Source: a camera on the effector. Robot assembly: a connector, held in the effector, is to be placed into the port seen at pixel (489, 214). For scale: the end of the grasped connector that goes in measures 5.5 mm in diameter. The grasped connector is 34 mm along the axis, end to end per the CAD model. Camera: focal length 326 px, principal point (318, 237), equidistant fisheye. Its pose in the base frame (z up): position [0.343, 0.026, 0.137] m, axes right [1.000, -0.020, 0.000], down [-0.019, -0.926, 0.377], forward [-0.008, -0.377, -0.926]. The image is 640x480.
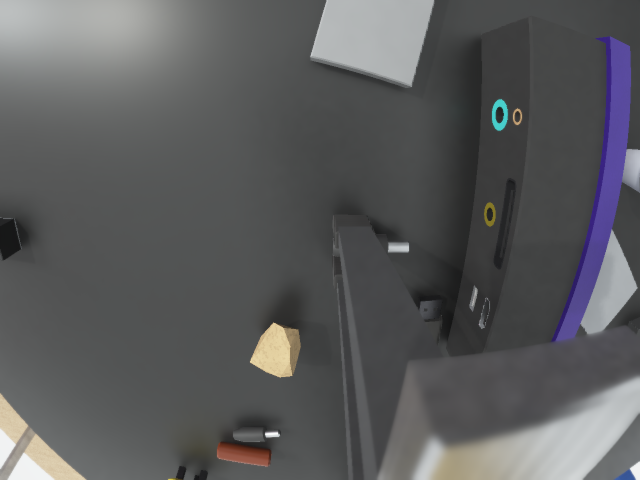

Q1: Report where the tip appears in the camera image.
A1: (409, 246)

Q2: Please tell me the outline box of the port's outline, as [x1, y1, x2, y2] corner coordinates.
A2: [486, 207, 493, 221]

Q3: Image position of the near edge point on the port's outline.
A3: (493, 214)

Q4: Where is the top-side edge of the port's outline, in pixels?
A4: (489, 207)

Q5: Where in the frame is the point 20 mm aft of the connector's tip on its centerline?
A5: (365, 246)

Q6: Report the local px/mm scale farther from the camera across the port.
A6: 1.1

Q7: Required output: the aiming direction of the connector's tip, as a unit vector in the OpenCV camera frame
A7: [1.00, 0.00, 0.00]

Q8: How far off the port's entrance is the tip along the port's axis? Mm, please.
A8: 31.5 mm

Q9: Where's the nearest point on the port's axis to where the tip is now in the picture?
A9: (420, 214)

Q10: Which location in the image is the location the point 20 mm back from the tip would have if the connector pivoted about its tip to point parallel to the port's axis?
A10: (365, 247)

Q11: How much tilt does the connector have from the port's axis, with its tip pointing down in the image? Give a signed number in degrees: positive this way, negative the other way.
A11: 1

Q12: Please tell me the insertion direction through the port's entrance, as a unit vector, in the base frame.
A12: [1.00, 0.00, 0.00]

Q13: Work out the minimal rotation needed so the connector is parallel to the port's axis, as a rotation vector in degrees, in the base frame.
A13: [0, 0, 1]

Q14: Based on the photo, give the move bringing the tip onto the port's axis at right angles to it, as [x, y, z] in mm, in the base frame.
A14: [0.0, 18.9, 11.6]

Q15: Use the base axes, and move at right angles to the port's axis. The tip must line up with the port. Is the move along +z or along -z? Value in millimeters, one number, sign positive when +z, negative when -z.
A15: 11.6

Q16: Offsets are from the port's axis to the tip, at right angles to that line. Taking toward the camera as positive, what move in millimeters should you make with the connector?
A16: 17.7 mm

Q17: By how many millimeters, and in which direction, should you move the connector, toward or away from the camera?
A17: 17.7 mm toward the camera

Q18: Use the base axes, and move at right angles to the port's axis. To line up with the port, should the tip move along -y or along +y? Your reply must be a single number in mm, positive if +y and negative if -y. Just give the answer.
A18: 18.9

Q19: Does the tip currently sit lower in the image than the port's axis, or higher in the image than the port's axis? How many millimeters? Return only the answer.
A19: 13.4 mm lower

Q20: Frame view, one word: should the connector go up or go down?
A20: up

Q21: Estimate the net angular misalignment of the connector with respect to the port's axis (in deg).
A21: 1
